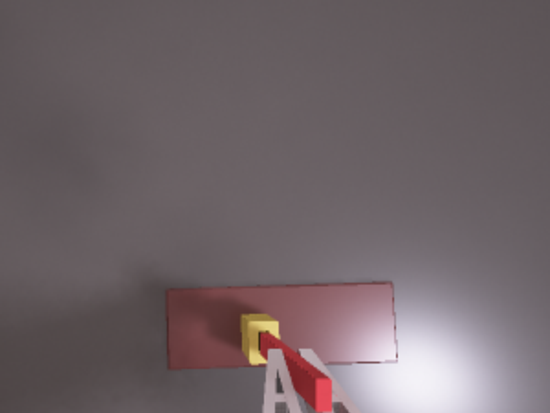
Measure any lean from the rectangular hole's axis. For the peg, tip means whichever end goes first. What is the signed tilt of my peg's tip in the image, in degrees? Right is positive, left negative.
-5°
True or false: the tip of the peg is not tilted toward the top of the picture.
False
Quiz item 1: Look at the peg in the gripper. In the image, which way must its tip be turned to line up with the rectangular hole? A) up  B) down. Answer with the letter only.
B
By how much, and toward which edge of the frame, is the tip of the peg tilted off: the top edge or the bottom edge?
3° toward the top edge
